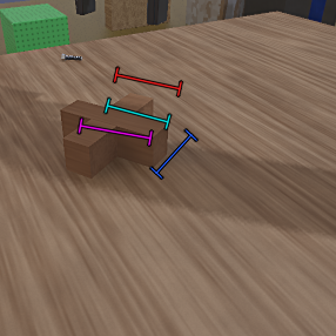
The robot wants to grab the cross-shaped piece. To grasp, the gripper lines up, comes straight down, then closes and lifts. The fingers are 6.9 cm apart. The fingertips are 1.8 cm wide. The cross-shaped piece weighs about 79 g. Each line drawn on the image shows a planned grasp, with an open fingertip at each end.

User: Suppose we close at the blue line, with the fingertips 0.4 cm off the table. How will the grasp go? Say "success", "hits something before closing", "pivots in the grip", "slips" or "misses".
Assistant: slips
